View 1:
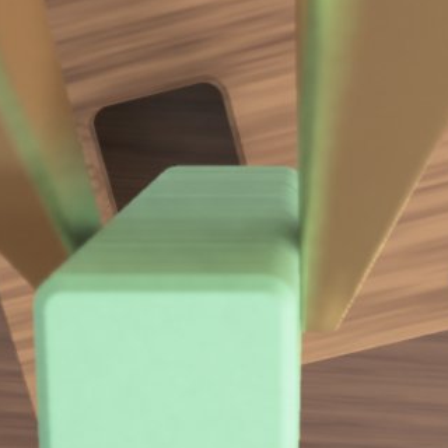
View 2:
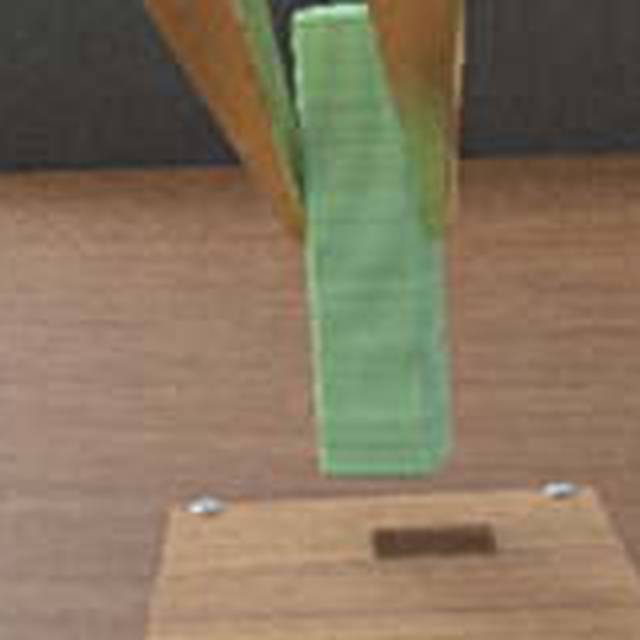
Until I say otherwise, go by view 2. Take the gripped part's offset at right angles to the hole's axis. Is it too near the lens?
No
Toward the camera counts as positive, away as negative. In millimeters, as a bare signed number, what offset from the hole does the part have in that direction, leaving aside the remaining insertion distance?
-10
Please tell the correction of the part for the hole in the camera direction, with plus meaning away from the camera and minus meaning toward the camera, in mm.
-10 mm
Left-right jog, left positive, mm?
-7 mm
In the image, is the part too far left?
Yes
